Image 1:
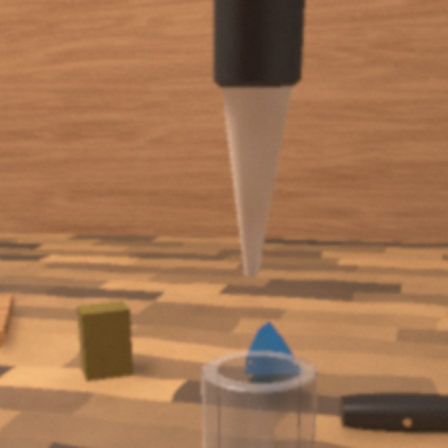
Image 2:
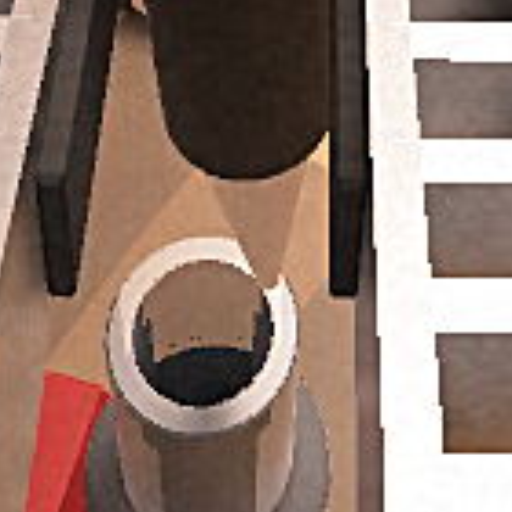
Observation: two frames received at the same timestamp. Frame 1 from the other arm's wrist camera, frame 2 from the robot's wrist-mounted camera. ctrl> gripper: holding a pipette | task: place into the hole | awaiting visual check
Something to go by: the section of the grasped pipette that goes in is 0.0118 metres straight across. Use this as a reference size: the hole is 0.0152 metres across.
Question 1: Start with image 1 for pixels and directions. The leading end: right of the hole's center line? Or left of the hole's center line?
Left
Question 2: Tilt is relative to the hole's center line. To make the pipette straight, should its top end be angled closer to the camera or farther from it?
It should be angled farther from the camera.
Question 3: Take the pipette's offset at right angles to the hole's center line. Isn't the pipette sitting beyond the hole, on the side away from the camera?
Yes
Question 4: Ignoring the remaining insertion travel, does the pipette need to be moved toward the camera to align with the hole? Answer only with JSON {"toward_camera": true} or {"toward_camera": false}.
{"toward_camera": true}
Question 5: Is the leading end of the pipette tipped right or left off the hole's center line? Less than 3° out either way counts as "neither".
neither
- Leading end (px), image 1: (251, 275)
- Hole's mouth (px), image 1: (258, 368)
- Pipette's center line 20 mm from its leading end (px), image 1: (254, 164)
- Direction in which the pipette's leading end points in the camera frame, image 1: [0.02, 0.93, 0.37]
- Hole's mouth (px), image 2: (203, 330)
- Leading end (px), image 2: (268, 278)
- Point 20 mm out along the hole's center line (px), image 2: (199, 243)
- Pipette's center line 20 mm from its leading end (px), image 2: (258, 178)
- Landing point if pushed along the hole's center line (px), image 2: (266, 345)
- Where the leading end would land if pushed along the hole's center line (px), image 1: (251, 356)
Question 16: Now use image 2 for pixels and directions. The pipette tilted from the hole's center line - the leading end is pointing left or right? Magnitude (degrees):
3.3° right
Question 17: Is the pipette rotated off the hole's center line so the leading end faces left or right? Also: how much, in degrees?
3.3° right
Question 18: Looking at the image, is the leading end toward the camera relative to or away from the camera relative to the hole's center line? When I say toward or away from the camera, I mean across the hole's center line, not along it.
Toward
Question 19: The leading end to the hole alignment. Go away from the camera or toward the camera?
Away
